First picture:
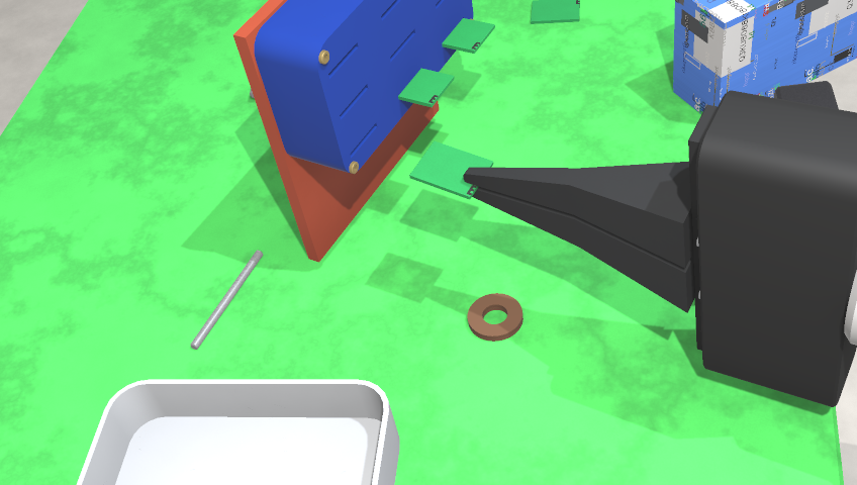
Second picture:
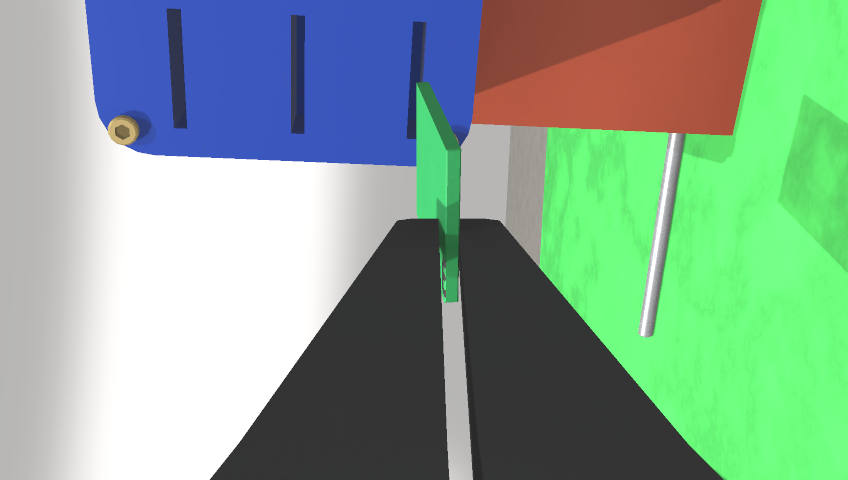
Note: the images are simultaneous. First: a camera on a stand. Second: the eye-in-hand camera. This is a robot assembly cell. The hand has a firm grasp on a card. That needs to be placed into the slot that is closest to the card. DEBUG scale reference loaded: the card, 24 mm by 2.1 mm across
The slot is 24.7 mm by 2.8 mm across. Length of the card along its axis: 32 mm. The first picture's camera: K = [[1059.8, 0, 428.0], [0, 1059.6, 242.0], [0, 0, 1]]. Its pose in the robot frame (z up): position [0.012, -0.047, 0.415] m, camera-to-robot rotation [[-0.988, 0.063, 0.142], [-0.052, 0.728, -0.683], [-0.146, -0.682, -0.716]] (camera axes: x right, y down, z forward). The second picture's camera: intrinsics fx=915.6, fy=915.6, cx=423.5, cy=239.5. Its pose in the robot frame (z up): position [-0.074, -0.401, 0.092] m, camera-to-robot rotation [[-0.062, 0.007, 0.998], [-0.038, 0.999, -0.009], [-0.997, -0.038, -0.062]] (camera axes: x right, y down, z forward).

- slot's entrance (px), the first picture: (363, 140)
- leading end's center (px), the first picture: (421, 159)
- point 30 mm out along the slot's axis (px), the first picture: (416, 154)
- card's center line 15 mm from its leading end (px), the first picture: (449, 168)
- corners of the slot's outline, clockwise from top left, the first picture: (376, 122), (377, 126), (351, 158), (349, 154)
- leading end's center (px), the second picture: (422, 149)
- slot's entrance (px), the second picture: (416, 82)
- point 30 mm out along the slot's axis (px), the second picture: (421, 130)
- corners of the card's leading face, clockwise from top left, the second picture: (416, 82), (428, 81), (428, 212), (416, 213)
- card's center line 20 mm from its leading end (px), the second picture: (439, 195)
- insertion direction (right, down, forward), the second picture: [-0.04, -0.44, 0.90]
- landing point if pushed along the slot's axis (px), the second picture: (416, 91)
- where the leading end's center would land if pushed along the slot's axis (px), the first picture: (361, 142)
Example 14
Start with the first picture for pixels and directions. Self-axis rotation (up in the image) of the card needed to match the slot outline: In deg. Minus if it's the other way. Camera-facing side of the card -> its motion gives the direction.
4
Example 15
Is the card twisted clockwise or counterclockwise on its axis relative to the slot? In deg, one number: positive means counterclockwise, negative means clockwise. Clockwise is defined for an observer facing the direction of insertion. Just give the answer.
4
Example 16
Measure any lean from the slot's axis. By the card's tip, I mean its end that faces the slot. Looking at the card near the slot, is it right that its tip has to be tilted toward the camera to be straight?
No
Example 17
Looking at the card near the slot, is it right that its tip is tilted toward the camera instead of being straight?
Yes
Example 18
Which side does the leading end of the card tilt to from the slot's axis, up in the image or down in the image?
up
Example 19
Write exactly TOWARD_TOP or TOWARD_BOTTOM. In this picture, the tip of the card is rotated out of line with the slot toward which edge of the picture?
TOWARD_TOP
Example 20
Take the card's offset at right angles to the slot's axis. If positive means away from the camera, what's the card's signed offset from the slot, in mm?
-1.3 mm
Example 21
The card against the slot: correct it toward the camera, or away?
away
